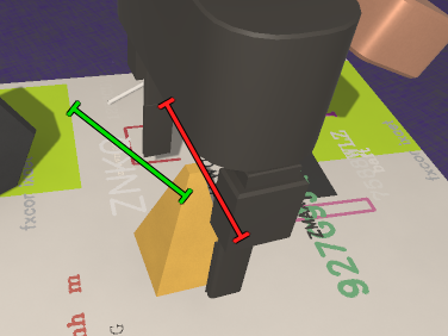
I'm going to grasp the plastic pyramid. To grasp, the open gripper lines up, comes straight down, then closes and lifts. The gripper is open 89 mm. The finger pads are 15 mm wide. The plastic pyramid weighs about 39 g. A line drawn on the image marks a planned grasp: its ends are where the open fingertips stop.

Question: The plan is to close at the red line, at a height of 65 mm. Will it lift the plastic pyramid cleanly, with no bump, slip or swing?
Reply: No.
